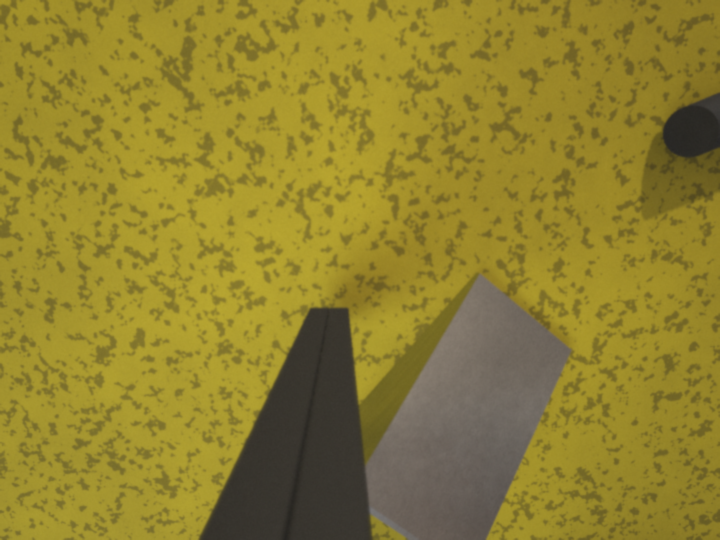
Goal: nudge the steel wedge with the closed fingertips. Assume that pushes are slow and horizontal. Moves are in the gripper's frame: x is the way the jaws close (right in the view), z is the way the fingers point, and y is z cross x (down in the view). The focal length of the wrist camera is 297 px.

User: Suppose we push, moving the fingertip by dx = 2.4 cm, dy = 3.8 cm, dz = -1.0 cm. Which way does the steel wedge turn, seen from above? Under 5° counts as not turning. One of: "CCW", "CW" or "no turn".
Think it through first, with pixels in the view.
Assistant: The push goes from (330, 320) to (394, 418).
In the view, it goes mostly down.
The center of mass is at (446, 421). Projected to the push's height, it's at (443, 414).
The push's line passes left of the center of mass.
Pushing down, left of the center of mass, turns it counterclockwise.
Answer: CCW
